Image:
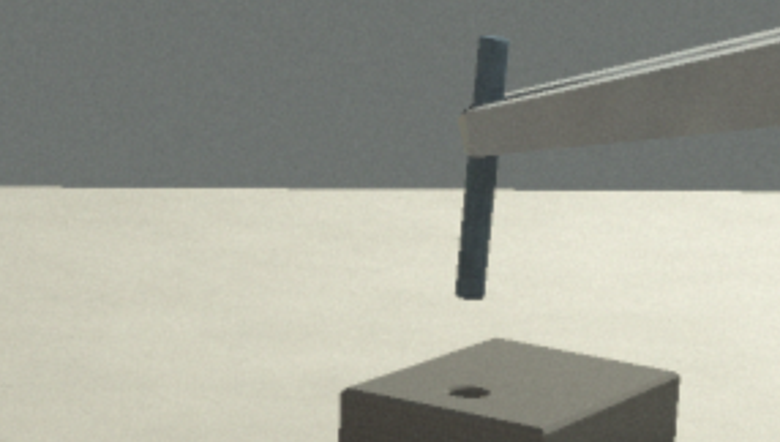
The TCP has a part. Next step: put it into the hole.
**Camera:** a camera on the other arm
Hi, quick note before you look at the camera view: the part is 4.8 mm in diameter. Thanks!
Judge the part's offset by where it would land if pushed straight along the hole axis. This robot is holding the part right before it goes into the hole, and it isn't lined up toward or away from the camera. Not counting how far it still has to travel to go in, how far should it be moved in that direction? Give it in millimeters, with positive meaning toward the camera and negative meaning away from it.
-2.7 mm
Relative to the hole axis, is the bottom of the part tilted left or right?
Left
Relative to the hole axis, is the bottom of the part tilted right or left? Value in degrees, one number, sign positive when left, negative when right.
3
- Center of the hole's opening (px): (467, 391)
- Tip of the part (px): (469, 297)
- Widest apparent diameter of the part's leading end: 30 px
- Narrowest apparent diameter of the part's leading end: 7 px
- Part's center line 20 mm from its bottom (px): (481, 173)
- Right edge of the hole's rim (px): (487, 392)
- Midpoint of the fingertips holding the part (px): (469, 128)
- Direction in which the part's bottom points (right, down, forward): [-0.13, 0.95, 0.29]
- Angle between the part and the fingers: 73°
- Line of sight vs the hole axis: 75°
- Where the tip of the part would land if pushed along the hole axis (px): (464, 395)
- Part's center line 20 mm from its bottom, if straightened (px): (475, 173)
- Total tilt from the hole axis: 3°
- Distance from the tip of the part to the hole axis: 2.7 mm
